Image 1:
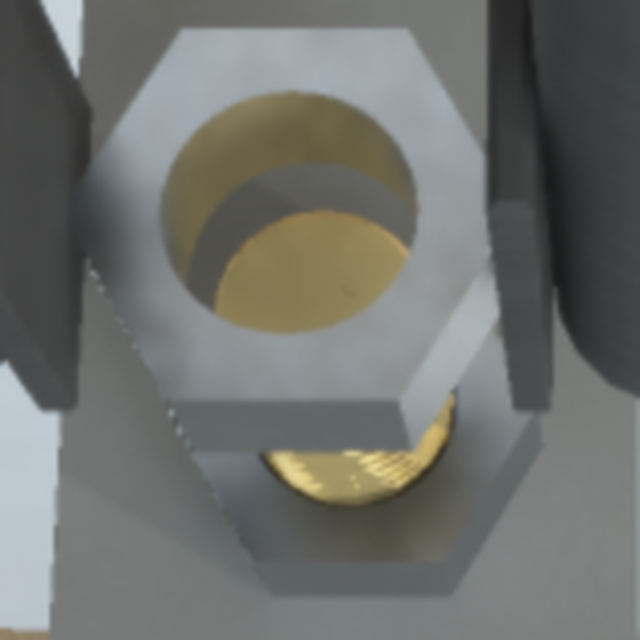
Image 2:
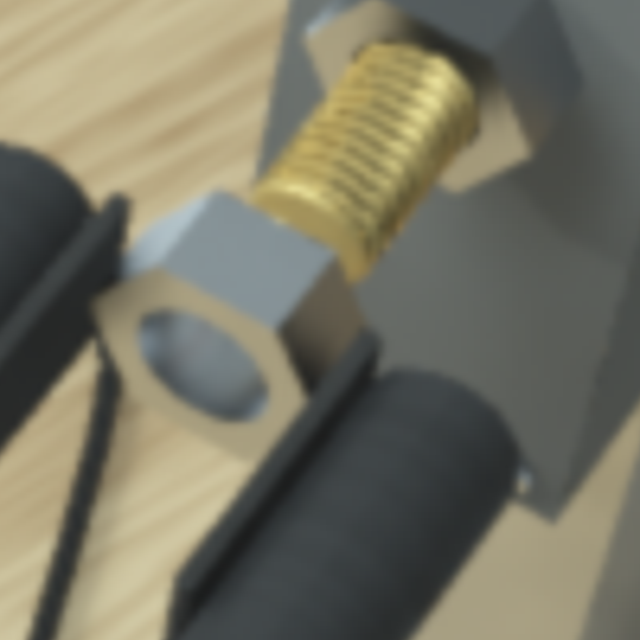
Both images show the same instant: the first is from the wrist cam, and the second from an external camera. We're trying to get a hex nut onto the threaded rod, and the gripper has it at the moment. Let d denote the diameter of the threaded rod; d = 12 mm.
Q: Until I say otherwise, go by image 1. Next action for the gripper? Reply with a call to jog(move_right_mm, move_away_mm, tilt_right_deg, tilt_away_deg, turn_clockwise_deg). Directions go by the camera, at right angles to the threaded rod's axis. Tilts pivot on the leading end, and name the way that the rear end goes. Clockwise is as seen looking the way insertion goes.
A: jog(0.0, 0.2, 0, 0, 0)
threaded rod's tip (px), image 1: (320,310)
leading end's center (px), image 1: (309,276)
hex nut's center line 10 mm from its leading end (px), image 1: (289,212)
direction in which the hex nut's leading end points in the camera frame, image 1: [0.00, 0.28, 0.96]
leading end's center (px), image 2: (264,286)
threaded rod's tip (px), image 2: (304,237)
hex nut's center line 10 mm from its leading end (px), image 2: (203,364)
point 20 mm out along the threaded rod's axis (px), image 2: (182,394)
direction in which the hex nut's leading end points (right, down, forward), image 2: [0.62, -0.61, 0.50]
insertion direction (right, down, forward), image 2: [0.62, -0.61, 0.50]
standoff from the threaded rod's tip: 6.5 mm
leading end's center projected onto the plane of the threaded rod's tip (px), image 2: (304,236)
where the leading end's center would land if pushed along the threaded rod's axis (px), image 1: (322,314)
